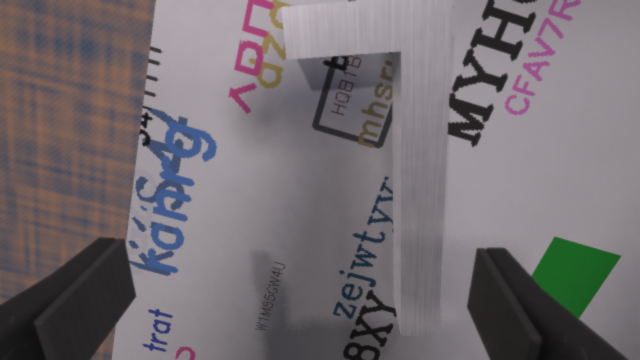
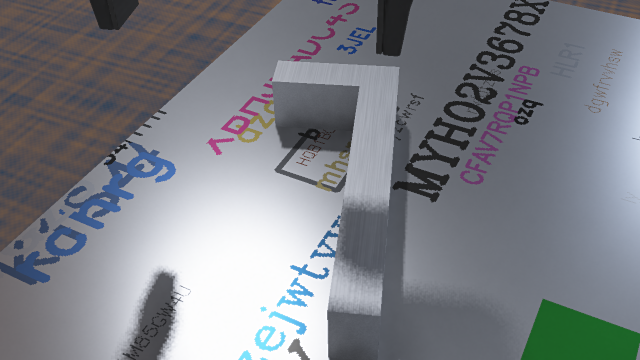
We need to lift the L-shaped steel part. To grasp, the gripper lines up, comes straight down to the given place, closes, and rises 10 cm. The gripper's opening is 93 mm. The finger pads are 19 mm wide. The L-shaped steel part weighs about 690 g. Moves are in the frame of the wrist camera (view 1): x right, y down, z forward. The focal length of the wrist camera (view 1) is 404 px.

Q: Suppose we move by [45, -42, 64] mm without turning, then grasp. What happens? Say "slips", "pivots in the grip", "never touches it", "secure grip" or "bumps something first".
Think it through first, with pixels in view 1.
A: Open fingertips: [303, 139] and [520, 143]
Their height above the table: 8 mm
Way in: clear.
The fingers overlap it by 19 mm from their tips.
Width at the pads: 18 mm
Once gripped, the pads press on it head-on.
Weight: about 690 g
Center of mass: [402, 151], 6 mm horizontally from the middle of where it's gripped
The pads can hold that.
Answer: secure grip
